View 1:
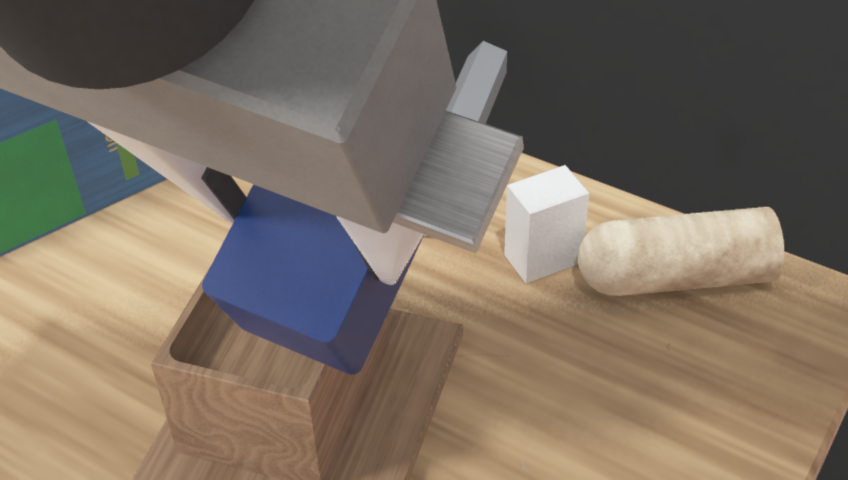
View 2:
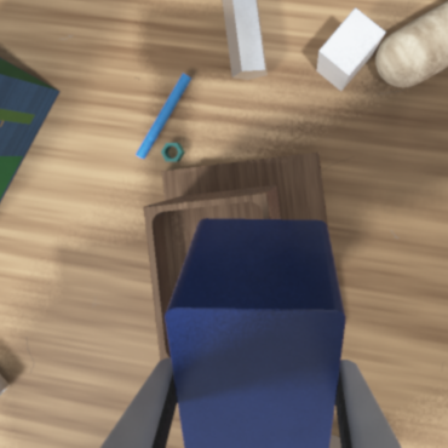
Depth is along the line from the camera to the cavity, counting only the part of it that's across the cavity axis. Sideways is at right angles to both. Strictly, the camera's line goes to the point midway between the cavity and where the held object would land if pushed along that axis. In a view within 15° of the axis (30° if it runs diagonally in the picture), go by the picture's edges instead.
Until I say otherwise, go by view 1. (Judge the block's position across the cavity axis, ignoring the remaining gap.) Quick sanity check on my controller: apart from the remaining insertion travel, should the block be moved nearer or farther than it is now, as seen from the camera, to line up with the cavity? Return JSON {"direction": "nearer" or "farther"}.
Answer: {"direction": "farther"}
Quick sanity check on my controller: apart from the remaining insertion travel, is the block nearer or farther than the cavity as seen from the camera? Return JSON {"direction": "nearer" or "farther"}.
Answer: {"direction": "nearer"}
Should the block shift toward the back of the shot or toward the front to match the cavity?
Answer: Toward the back
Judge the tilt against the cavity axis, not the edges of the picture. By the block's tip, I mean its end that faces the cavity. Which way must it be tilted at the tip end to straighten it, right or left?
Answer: left
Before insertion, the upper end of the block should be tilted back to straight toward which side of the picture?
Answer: Right
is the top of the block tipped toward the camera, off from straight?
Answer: yes
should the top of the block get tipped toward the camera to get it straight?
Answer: no
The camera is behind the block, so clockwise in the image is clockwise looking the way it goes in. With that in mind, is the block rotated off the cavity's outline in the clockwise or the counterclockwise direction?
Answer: It's rotated off in the clockwise direction.
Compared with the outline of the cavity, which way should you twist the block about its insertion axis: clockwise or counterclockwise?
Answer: Twist it counterclockwise.
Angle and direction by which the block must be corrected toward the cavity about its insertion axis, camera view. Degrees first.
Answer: 9° counterclockwise
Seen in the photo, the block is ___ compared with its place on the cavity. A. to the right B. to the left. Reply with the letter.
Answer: A
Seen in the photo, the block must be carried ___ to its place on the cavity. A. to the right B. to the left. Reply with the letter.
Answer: B
